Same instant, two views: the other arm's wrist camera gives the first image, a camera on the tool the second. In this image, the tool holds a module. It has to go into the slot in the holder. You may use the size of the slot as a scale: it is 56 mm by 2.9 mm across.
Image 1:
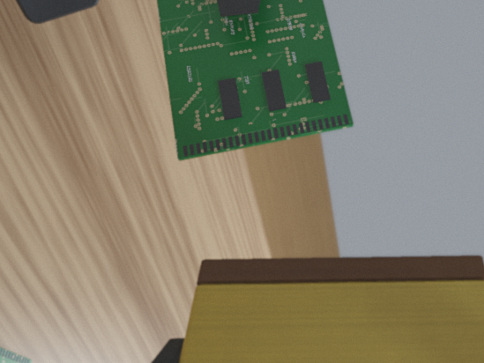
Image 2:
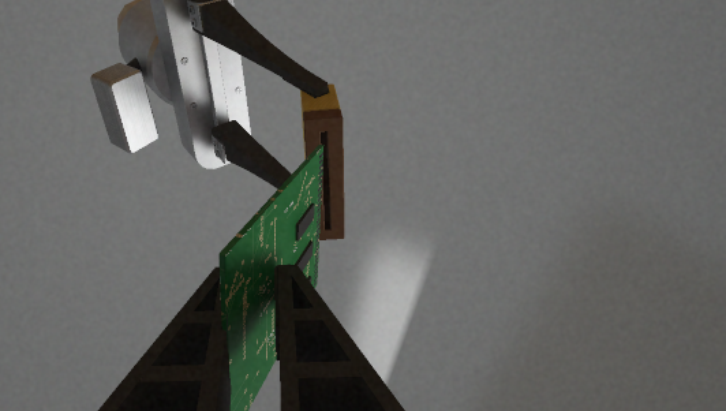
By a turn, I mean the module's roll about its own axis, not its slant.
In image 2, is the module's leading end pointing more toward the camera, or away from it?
away
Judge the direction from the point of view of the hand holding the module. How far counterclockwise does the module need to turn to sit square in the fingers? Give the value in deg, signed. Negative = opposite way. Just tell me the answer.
2
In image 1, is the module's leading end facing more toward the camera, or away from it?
toward
